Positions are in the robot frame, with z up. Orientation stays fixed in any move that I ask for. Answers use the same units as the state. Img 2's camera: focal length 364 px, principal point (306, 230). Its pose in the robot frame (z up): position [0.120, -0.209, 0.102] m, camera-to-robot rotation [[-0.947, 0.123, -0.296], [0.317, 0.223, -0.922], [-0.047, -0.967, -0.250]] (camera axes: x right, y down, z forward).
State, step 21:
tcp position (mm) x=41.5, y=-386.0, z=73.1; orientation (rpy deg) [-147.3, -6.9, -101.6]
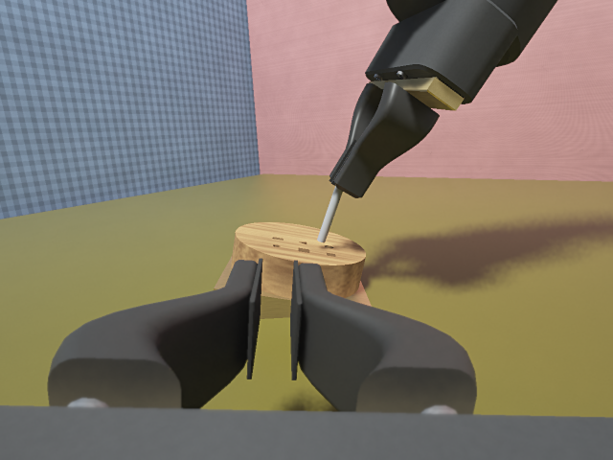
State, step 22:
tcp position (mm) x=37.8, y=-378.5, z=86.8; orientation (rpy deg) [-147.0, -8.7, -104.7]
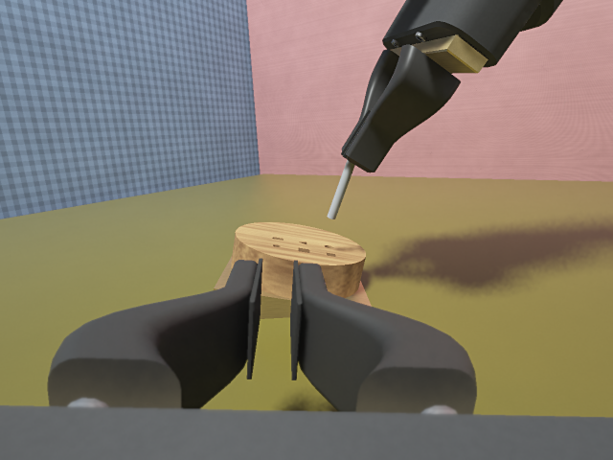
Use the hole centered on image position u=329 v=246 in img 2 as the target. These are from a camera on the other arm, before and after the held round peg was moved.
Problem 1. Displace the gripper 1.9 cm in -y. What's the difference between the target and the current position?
x=0.0, y=-19.0, z=0.0

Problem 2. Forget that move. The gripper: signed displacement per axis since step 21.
x=-3.7, y=7.5, z=13.7

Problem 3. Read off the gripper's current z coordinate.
86.8
